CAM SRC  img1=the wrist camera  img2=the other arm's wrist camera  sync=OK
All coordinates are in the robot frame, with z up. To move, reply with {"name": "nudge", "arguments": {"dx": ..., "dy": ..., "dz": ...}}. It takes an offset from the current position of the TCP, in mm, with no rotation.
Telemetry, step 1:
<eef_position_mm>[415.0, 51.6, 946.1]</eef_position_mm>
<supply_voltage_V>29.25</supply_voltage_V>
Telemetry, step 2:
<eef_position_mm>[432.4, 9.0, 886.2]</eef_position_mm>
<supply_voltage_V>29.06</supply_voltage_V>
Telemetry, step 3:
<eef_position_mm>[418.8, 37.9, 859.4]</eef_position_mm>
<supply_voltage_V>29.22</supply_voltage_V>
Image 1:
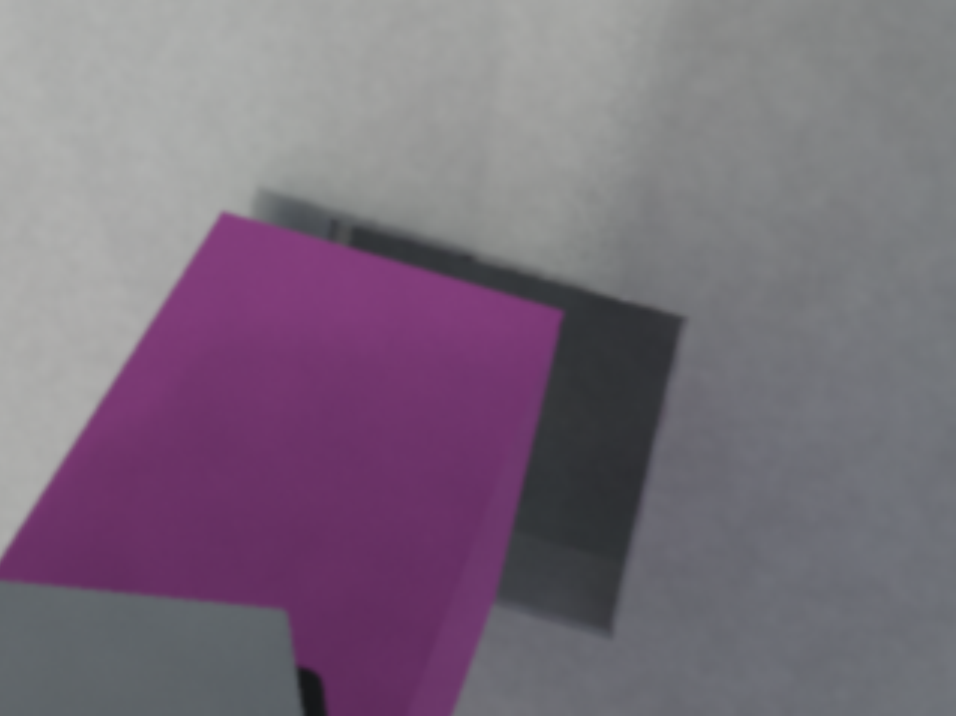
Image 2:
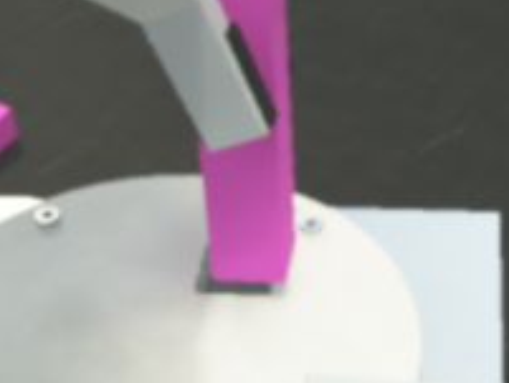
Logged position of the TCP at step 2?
[432.4, 9.0, 886.2]
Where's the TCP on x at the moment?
418.8
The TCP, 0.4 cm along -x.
{"name": "nudge", "arguments": {"dx": -4.0, "dy": 0.0, "dz": 0.0}}
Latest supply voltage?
29.22 V
